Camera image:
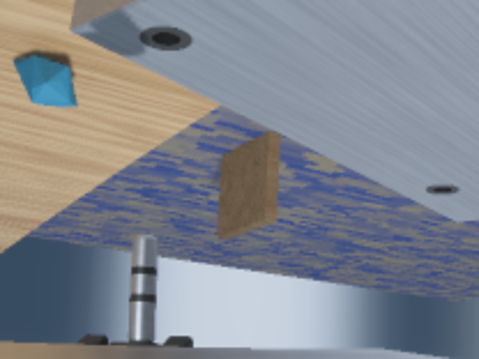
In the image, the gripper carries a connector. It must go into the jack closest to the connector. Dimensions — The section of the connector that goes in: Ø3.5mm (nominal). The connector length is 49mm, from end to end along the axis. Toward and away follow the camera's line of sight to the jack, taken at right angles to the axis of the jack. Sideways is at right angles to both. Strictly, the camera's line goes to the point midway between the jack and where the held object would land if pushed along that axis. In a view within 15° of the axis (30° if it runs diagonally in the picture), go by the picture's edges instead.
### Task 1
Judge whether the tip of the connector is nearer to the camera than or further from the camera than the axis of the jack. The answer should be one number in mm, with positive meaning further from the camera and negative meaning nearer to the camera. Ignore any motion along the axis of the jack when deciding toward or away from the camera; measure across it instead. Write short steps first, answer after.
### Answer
Leading end at [146, 236], jack at [166, 38]
Gap along the axis ≈ 28.0 mm
Pushed straight in, it lands at [165, 41]
Its miss has a component of 2.9 px further from the camera
Scale that way ≈ 3.15 px/mm
Offset = 2.9 / 3.15 = 0.9 mm
Final answer: +0.9
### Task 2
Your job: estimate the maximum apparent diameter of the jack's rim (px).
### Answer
29 px
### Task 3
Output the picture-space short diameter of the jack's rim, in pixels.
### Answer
13 px
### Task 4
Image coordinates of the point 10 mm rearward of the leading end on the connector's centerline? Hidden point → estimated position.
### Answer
[142, 313]
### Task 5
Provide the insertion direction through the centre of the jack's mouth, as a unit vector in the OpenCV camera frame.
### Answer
[-0.01, -0.98, 0.22]
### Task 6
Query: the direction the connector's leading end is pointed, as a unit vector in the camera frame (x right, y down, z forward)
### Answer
[0.00, -0.98, 0.17]
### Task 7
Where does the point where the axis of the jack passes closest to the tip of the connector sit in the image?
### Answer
[146, 234]
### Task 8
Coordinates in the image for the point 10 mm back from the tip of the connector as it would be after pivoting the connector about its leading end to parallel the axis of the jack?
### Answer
[141, 312]
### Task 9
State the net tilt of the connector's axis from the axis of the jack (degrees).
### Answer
3 degrees
